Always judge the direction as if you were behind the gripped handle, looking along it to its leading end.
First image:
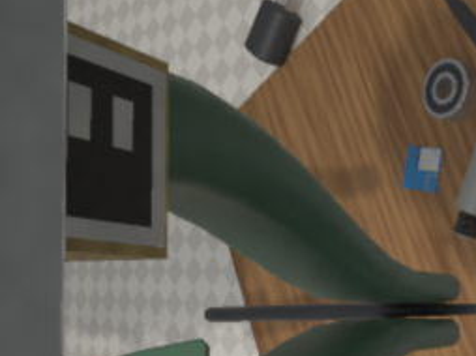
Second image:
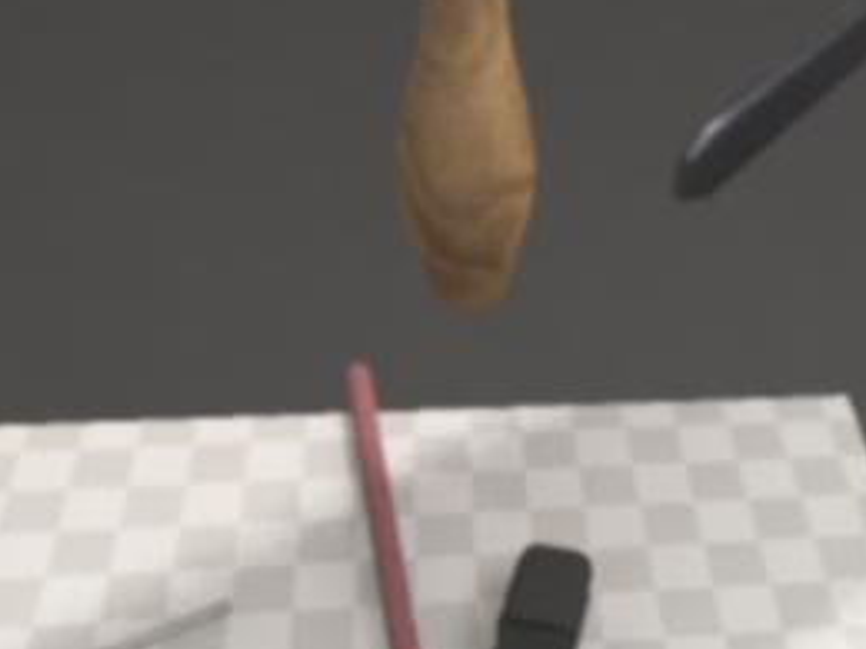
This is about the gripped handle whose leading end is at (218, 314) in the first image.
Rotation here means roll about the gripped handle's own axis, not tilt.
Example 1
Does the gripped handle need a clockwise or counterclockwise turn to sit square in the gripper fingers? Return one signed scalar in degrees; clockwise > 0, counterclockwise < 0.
0.0
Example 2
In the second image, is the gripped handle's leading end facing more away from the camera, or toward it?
Toward
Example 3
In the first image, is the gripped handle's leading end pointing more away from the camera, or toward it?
Away
